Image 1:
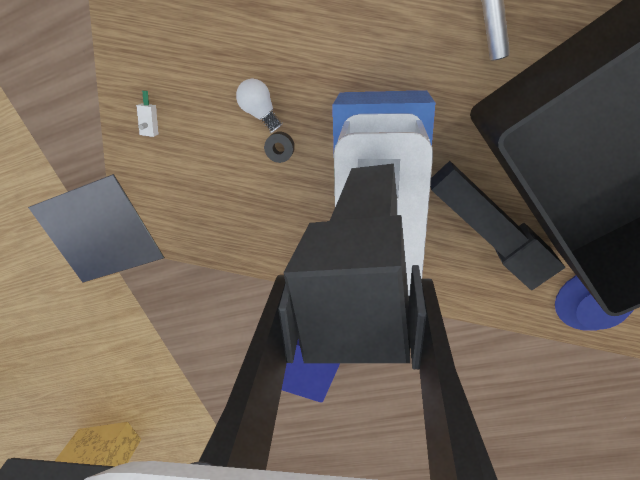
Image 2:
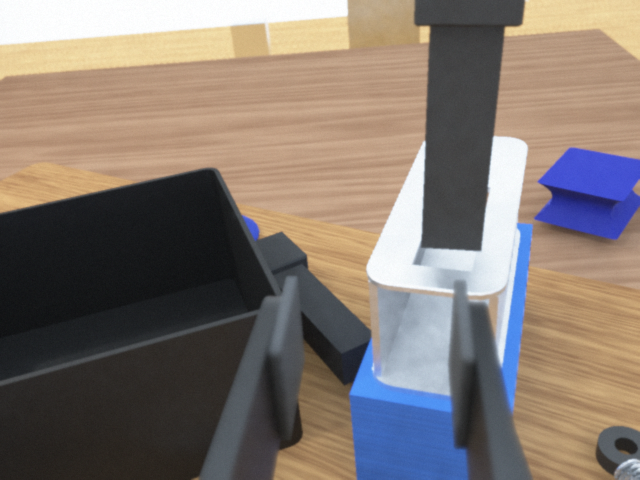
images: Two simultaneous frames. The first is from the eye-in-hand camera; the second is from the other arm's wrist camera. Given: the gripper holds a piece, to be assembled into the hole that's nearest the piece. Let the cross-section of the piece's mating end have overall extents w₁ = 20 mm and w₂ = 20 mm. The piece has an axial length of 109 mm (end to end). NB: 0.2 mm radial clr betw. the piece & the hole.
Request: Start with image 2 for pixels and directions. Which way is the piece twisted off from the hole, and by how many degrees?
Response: Counterclockwise, 7°
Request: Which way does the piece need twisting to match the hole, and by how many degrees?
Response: Clockwise, 7°
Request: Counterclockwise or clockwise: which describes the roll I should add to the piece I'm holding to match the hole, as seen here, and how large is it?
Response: Clockwise, 7°.
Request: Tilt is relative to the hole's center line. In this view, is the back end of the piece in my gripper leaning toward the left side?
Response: No
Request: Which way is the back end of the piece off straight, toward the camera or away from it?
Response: Toward the camera, by 3°.
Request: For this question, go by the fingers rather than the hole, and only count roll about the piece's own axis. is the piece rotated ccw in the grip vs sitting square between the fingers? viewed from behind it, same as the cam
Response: yes
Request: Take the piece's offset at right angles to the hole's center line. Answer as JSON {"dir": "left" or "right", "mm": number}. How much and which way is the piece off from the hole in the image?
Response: {"dir": "right", "mm": 1.8}
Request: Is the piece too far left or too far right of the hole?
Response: right
